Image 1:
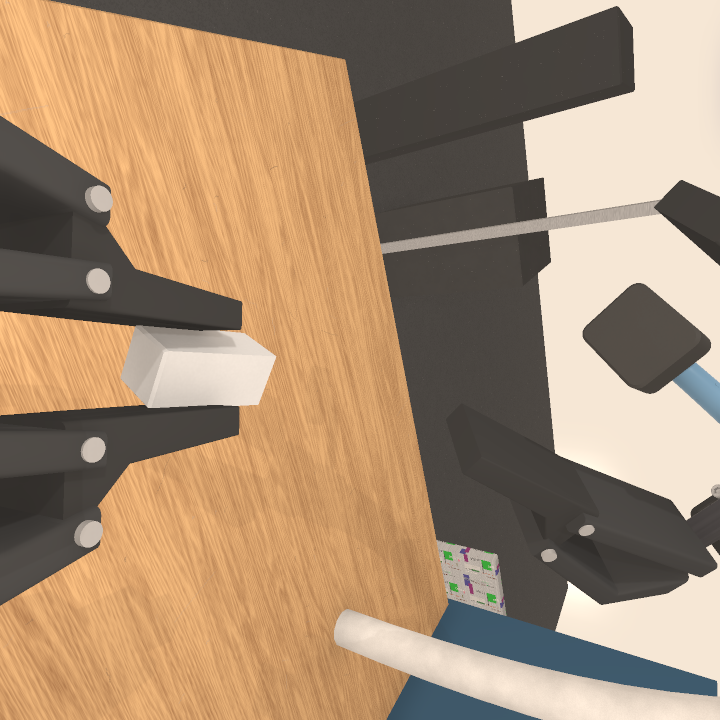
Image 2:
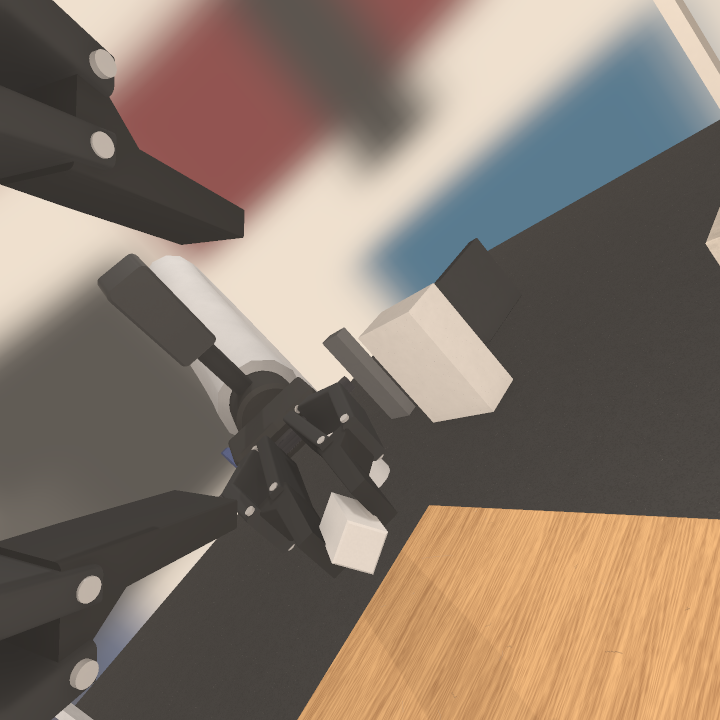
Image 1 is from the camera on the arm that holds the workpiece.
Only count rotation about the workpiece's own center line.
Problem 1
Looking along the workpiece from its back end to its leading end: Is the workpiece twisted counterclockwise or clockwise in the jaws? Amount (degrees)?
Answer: clockwise, 26.7°

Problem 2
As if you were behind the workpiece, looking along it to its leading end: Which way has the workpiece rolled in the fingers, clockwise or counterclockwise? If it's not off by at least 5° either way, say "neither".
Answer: clockwise

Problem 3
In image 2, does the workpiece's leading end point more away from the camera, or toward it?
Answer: toward

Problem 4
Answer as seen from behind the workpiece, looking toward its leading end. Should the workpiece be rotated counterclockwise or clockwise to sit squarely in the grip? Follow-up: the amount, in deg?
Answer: counterclockwise, 26.7°
